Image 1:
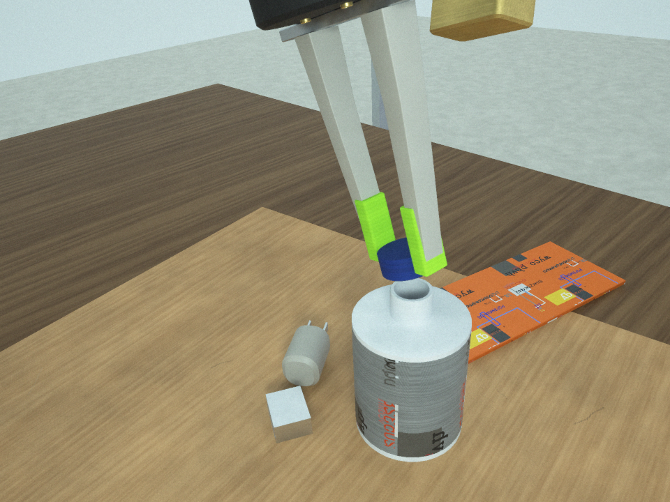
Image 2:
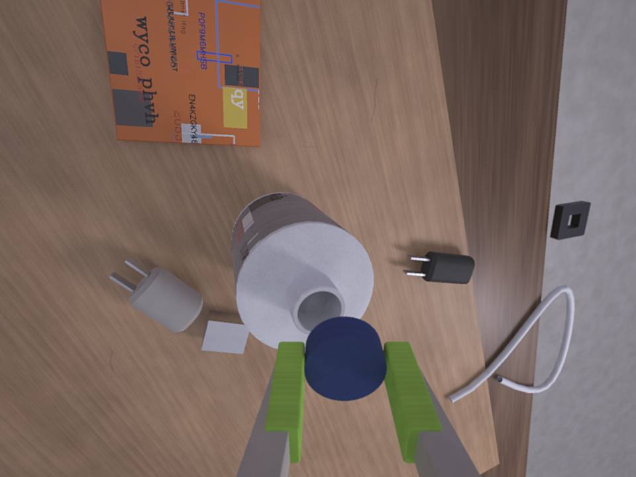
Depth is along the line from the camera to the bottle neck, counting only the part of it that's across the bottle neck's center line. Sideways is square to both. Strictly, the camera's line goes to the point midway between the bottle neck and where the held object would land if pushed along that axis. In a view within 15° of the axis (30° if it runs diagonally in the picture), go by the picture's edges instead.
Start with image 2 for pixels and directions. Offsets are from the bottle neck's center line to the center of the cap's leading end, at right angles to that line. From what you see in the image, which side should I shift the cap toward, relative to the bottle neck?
The left

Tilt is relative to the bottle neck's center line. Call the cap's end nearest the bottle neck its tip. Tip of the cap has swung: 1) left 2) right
2

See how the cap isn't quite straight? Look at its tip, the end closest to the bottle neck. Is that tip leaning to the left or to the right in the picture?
Right

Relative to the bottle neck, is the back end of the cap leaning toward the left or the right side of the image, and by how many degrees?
Toward the left side, 16 degrees

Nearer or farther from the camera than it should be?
farther

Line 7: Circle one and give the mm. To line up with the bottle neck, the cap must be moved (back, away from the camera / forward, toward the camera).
Forward, toward the camera, 6.8 mm
